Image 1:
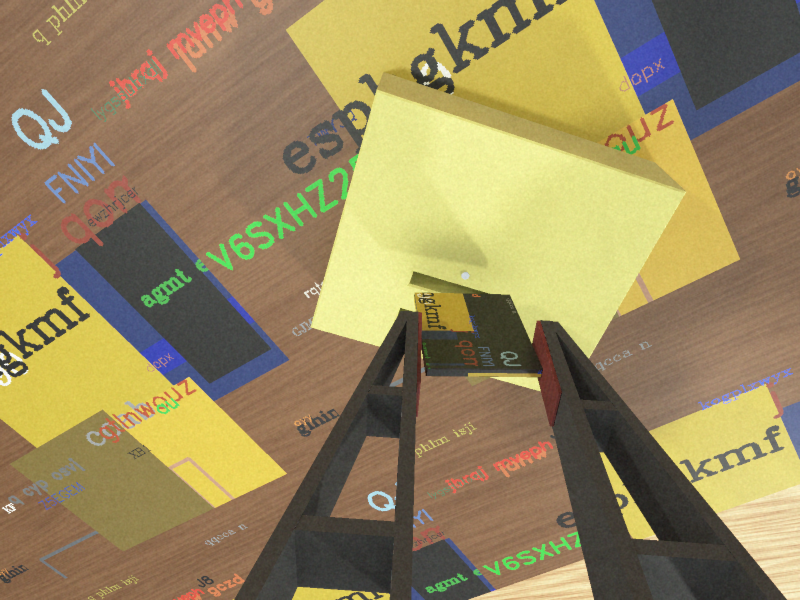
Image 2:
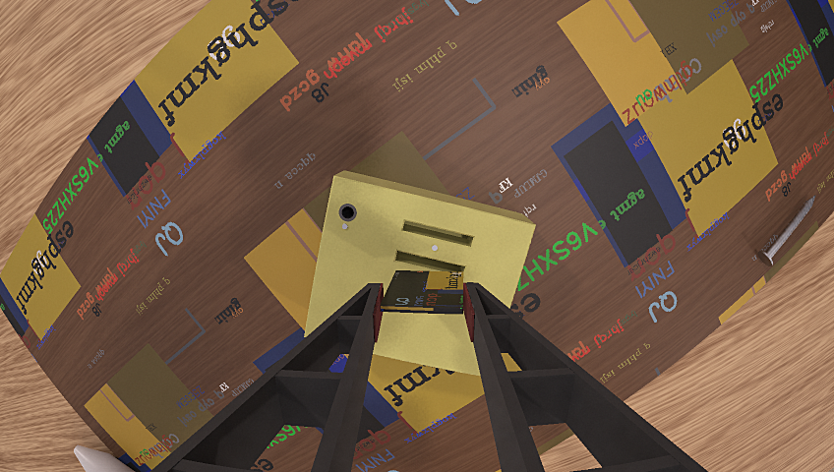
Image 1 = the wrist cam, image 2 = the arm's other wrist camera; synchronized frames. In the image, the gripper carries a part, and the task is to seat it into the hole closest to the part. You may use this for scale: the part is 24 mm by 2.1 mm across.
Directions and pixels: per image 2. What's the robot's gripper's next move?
Swing the part's rear end 6° to the right, pivoting on its leading end. Twist it 14° clockwise, as seen from its rear end. Move the part 1 mm to the right and 2 mm nearer to the camera. Then slide it straight in.
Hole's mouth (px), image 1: x=458, y=292
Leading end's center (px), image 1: x=461, y=296
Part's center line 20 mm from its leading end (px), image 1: x=475, y=340
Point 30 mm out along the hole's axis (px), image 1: x=464, y=360
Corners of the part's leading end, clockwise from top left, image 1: x=414, y=292, x=509, y=294, x=508, y=301, x=413, y=299
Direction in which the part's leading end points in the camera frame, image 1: [-0.06, -0.49, 0.87]
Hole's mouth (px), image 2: x=430, y=263
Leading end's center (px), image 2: x=429, y=273
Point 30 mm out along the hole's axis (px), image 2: x=432, y=292
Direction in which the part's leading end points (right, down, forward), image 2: [0.10, -0.25, 0.96]
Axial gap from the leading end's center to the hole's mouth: 6 mm
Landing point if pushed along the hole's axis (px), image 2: x=429, y=268
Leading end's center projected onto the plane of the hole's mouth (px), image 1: x=460, y=285
